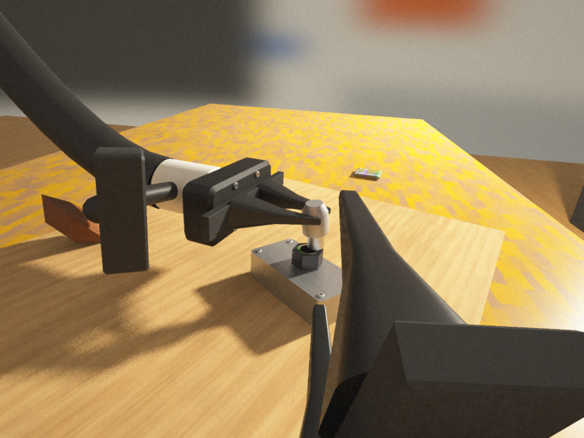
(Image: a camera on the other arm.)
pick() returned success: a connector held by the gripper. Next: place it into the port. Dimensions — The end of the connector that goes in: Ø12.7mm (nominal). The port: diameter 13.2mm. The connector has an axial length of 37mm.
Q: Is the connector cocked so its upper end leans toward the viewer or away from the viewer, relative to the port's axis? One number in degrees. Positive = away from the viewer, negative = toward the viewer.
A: -5
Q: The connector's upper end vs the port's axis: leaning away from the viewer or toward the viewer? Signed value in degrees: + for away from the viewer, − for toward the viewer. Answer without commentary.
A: -5
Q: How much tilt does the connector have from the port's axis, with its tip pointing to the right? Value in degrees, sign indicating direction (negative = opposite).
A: +7
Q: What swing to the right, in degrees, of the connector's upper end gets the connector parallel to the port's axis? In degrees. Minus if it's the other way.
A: +7
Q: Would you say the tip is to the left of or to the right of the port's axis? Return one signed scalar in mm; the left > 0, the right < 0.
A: -6
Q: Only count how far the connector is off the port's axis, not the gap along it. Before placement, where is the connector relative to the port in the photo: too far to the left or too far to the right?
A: It's too far to the right.
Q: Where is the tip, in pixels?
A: (316, 247)
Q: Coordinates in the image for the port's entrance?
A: (308, 249)
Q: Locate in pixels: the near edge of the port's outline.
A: (307, 253)
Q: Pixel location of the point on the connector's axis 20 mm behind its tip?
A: (315, 224)
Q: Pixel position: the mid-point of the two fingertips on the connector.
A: (325, 216)
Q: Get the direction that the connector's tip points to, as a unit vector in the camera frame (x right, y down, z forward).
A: [0.07, 0.89, 0.45]
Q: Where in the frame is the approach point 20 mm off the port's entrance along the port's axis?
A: (310, 224)
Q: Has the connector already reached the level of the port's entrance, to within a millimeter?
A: Yes
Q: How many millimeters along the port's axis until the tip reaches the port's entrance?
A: 1 mm
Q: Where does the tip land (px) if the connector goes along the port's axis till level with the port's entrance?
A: (316, 248)
